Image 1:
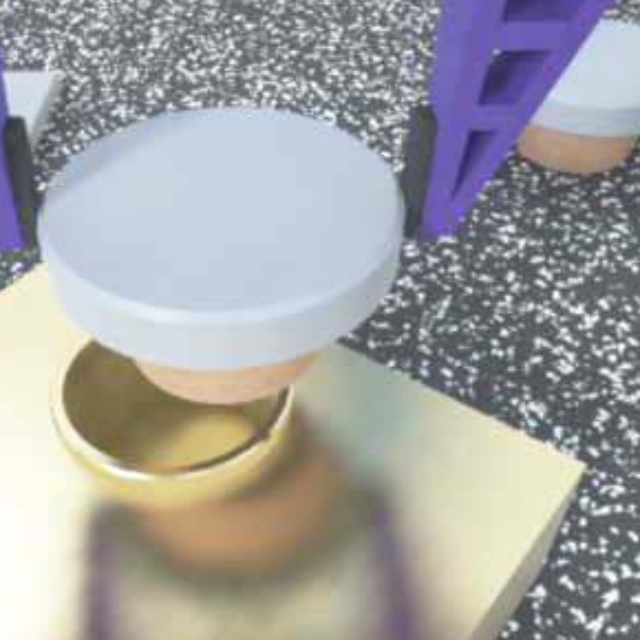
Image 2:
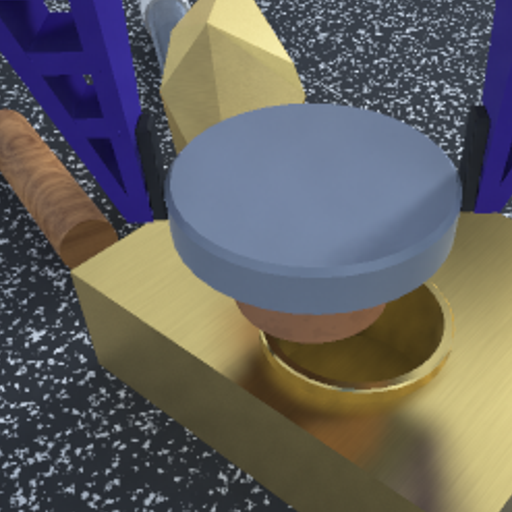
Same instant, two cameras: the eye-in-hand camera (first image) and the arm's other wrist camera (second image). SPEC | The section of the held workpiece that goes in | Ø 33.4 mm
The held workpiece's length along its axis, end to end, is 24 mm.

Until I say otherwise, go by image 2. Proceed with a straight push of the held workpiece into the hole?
No. Move the held workpiece 8.8 mm right and 1.8 mm farther from the camera. Then guide it straight in.
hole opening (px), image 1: [170, 381]
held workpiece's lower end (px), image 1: [225, 333]
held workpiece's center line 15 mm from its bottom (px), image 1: [221, 251]
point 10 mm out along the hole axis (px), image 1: [164, 333]
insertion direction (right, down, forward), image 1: [0.05, 0.67, 0.74]
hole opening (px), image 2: [356, 315]
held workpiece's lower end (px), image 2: [311, 286]
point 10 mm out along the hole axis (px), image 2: [359, 276]
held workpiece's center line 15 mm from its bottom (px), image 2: [312, 219]
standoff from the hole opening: 8.4 mm
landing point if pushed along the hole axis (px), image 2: [310, 319]
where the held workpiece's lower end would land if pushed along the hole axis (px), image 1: [227, 374]
